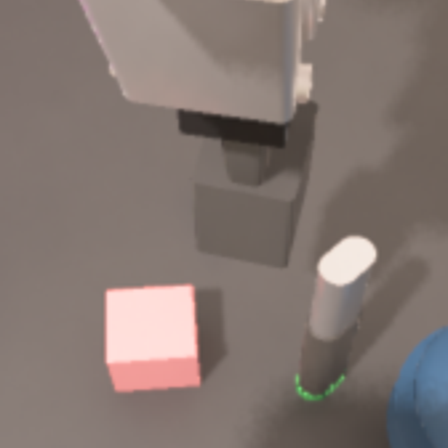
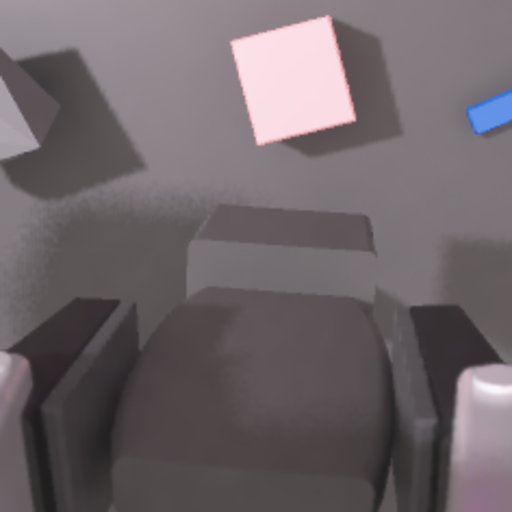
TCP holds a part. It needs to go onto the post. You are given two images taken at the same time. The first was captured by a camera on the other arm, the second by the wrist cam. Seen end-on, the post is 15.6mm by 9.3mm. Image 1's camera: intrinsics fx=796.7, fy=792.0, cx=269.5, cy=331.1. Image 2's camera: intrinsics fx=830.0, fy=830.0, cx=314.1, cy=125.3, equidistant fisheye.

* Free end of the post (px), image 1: (347, 260)
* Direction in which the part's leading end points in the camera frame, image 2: [0.03, -0.12, 0.99]
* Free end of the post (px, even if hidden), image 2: (283, 366)

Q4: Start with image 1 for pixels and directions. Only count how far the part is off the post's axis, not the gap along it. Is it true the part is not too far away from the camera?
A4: No

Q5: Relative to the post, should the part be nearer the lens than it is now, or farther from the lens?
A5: Nearer
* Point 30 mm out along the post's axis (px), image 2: (271, 439)
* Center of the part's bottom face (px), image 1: (253, 213)

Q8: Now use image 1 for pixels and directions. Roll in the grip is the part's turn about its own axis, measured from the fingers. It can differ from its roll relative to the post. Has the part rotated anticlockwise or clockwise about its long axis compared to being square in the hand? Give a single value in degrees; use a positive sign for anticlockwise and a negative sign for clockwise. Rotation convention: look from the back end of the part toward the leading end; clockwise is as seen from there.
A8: -3.5
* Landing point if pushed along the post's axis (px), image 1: (252, 240)

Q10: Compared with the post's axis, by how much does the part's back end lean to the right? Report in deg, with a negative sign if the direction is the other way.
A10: 0.0

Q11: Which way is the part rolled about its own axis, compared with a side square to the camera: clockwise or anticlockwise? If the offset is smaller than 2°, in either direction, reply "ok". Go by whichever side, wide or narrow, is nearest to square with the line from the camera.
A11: Clockwise
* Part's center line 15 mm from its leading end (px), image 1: (255, 170)

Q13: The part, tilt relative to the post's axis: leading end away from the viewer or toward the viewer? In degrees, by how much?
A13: 0.0°
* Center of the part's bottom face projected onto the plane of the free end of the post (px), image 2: (291, 251)

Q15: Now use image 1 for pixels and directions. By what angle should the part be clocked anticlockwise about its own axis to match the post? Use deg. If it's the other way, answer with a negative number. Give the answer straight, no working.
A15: -32.7

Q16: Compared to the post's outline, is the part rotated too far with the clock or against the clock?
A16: against
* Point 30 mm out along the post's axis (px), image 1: (366, 179)
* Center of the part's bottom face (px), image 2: (288, 267)
